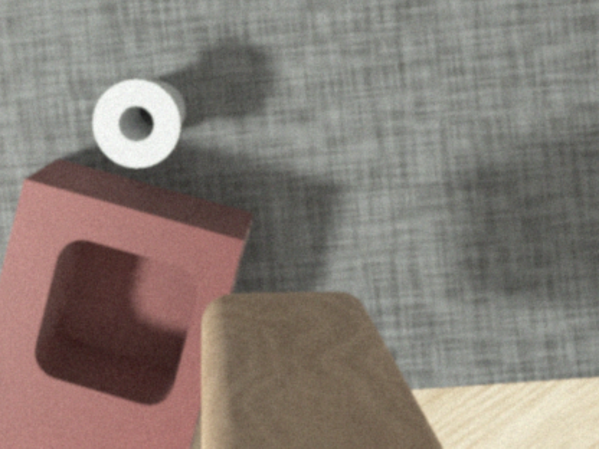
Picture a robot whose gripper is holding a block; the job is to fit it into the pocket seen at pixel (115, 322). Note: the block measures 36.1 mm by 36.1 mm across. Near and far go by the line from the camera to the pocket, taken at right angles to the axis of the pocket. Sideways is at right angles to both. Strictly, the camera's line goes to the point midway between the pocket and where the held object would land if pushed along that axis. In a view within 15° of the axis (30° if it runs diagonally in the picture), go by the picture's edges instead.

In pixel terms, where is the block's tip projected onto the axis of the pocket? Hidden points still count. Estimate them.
(82, 371)
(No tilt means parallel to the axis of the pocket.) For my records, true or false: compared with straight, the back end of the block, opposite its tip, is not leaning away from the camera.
True
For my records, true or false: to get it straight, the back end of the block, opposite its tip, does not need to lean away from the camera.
False
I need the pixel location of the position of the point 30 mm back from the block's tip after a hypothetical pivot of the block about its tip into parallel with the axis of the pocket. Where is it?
(275, 441)
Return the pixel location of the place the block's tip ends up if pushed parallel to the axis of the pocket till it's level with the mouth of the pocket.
(292, 324)
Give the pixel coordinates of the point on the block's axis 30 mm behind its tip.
(300, 437)
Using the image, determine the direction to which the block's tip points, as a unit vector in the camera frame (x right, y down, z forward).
[-0.07, -0.01, 1.00]
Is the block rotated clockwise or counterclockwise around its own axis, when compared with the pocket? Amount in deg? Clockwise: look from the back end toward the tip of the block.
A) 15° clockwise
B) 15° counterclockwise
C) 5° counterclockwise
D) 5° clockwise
B
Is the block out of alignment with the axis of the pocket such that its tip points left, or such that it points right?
left
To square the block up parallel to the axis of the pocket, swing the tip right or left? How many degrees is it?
right, 8°
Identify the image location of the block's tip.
(285, 374)
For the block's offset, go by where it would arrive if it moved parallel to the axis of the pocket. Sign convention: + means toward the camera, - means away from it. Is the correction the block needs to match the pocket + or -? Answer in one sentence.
The correction is -.
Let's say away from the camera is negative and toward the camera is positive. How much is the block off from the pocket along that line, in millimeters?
+17.6 mm
